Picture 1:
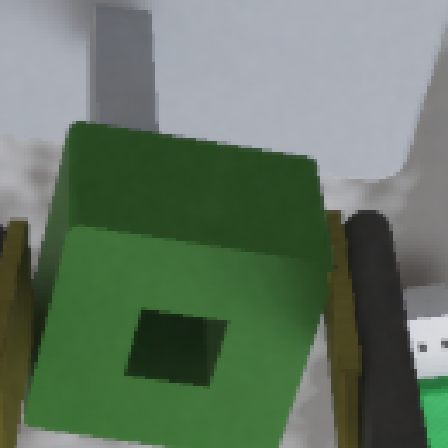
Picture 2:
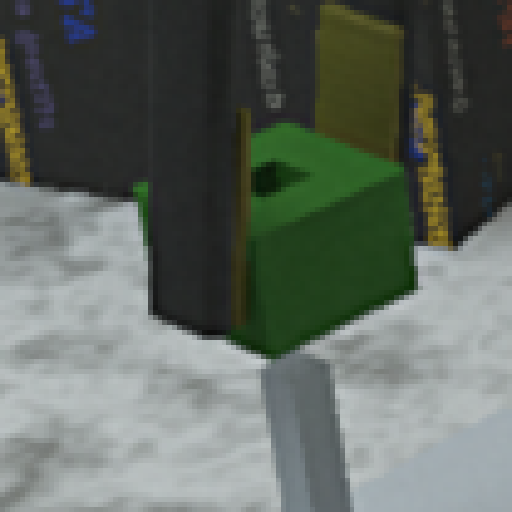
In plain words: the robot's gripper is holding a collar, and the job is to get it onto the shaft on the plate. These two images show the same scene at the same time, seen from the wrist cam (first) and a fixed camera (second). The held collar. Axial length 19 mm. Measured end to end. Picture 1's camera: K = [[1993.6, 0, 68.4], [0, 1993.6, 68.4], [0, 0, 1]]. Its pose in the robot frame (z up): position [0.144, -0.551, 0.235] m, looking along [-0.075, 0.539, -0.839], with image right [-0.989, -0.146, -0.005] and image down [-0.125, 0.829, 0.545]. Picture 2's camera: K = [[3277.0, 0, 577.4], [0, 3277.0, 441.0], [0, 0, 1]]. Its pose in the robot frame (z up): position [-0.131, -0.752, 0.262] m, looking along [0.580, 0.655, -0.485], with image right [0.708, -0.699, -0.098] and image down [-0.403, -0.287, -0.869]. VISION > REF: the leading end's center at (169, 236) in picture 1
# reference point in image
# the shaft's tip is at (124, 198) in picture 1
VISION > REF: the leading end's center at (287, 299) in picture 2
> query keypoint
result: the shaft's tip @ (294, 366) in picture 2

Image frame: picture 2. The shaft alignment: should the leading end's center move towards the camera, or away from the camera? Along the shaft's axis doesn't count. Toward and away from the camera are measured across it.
away

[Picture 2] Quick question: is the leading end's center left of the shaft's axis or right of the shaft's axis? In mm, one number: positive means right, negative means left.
0.5

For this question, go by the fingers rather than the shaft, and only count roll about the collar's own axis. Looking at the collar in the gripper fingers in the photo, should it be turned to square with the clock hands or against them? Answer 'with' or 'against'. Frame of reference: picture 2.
against

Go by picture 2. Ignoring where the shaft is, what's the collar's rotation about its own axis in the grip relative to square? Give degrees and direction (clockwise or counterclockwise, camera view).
14.8° clockwise

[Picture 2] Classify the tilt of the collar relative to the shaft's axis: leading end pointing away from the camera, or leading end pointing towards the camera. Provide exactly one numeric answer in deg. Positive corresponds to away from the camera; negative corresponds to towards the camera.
0.0

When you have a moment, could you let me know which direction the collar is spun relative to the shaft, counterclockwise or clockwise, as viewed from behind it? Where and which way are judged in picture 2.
Clockwise

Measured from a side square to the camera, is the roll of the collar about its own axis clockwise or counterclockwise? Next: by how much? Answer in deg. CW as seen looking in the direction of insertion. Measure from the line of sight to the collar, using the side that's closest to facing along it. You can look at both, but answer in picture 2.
counterclockwise, 34.1°
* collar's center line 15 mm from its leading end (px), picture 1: (174, 325)
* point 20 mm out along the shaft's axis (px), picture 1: (127, 308)
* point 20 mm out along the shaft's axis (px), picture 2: (274, 241)
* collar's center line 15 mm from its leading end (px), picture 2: (272, 202)
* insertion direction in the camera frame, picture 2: [0.10, 0.87, 0.49]
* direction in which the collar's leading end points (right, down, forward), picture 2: [0.10, 0.87, 0.49]
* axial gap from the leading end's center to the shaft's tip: 14.1 mm
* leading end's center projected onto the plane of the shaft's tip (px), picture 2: (301, 387)
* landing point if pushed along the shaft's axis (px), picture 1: (164, 162)

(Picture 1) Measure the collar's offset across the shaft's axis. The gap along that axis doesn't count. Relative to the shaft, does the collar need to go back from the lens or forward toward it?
Back from the lens, 5.0 mm.

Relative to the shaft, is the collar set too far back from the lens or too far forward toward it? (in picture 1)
Too far forward toward the lens, 5.0 mm.

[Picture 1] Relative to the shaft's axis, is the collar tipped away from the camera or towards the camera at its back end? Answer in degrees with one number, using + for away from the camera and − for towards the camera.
0.0
